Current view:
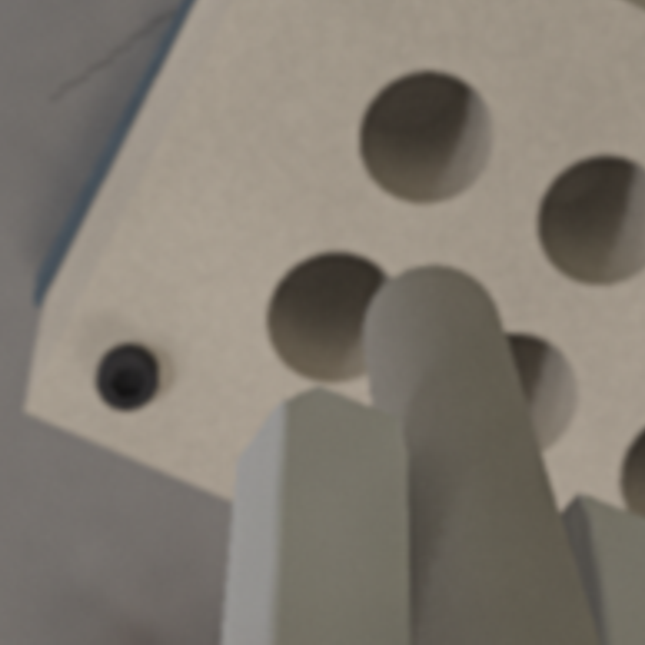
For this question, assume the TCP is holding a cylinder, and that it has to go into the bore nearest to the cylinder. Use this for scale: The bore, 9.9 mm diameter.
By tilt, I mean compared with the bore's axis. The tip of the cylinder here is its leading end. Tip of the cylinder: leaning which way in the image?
Right
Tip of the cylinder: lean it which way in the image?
Left
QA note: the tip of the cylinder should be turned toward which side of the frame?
Left
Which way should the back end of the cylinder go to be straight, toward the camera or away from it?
Away from the camera, by 3°.
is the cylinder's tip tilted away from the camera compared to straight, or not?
yes
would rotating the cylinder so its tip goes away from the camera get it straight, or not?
no
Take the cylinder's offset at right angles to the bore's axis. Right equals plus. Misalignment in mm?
-4 mm
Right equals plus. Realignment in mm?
4 mm
